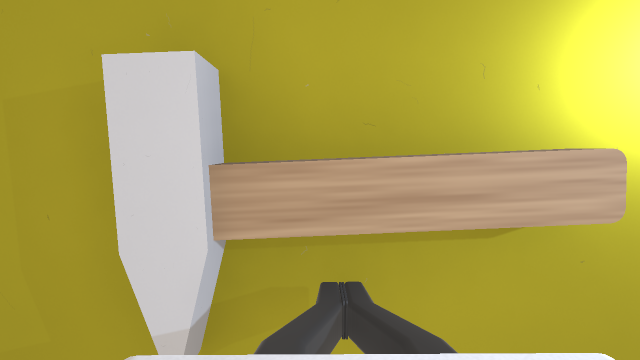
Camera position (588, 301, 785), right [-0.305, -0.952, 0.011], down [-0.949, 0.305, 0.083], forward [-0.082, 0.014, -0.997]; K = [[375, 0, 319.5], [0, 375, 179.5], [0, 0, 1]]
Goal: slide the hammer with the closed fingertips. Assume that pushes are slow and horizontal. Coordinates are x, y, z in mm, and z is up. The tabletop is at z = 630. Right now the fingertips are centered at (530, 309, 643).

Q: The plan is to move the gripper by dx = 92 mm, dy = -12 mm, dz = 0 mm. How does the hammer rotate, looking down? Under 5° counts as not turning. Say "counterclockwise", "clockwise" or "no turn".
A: counterclockwise
